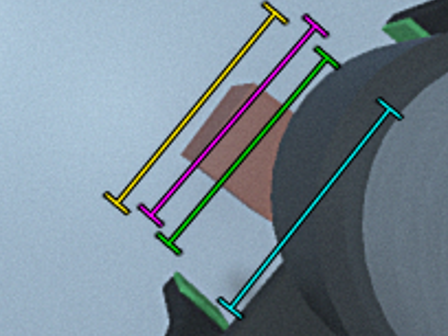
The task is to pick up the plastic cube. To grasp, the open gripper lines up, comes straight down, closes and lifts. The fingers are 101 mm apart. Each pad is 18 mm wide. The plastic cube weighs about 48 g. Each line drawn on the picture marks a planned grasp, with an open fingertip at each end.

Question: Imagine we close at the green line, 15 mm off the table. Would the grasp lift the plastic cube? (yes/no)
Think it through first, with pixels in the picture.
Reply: Open fingertips: [168, 243] and [327, 57]
Way in: clear.
The fingers overlap it by 23 mm from their tips.
Width at the pads: 38 mm
Once gripped, the pads press on it head-on.
Weight: about 48 g
Center of mass: [252, 149], 1 mm horizontally from the middle of where it's gripped
The pads can hold that.
Answer: yes
